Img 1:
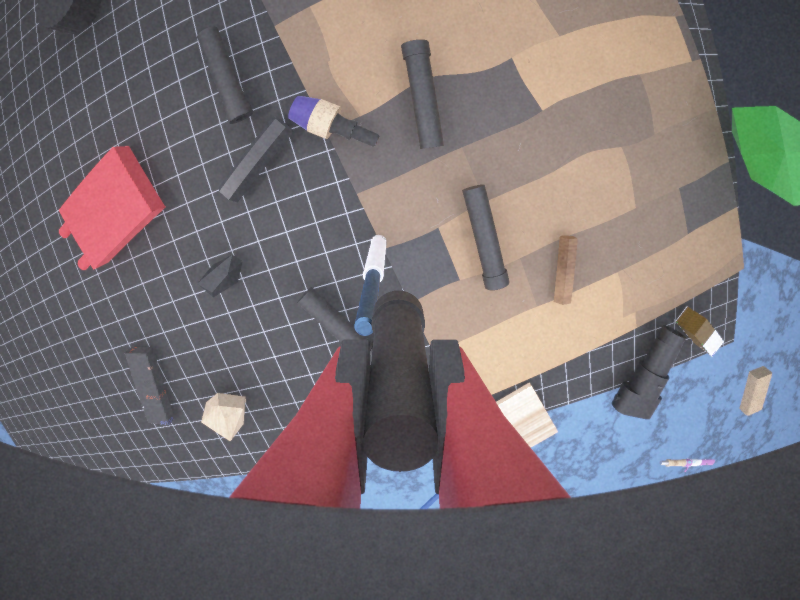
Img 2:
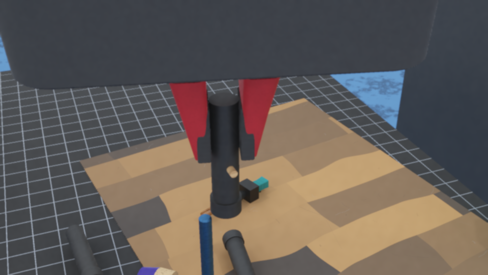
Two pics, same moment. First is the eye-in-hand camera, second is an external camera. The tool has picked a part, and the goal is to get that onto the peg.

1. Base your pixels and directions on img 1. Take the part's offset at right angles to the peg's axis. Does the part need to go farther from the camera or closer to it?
Farther from the camera, by 5 mm.
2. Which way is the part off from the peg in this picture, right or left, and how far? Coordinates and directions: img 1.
Right, 10 mm
